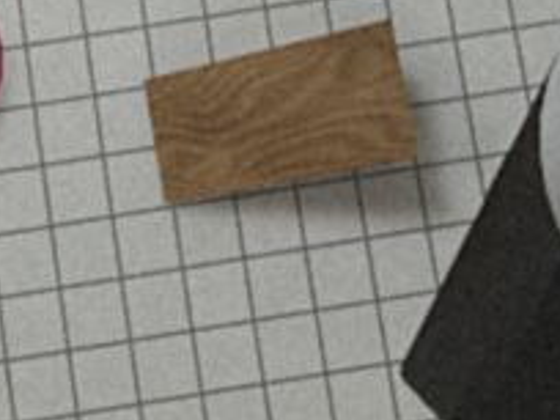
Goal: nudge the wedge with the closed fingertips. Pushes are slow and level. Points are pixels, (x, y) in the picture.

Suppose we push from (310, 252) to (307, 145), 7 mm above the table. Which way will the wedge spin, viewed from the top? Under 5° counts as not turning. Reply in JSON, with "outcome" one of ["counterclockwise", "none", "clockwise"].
{"outcome": "none"}
